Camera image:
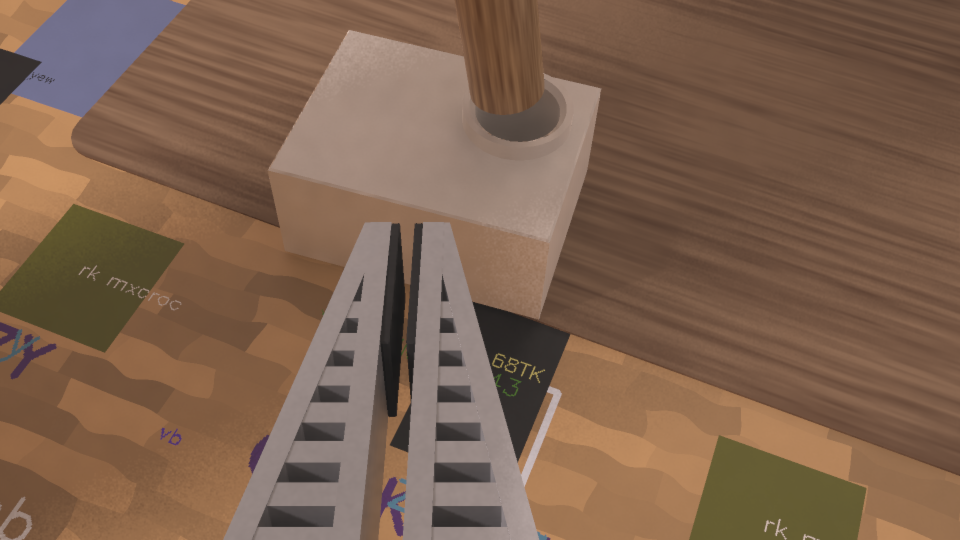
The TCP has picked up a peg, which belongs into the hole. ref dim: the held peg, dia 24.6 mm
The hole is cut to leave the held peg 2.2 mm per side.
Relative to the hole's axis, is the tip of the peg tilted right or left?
Right

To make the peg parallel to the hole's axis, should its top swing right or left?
Right

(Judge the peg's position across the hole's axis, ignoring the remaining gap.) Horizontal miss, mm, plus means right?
-4.0 mm

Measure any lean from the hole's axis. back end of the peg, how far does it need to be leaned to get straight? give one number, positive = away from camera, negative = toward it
-1.6°

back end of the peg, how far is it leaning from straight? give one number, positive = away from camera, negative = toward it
+1.6°

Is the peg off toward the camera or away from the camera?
toward the camera

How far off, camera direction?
4.0 mm too close to the camera.
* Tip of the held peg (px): [507, 88]
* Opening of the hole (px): [518, 106]
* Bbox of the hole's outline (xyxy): [475, 76, 560, 137]
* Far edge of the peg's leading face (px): [509, 63]
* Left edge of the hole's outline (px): [475, 103]
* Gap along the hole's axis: 11.5 mm
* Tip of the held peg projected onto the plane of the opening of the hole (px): [505, 113]
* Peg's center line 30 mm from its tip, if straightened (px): [512, 16]
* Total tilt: 8.5 degrees
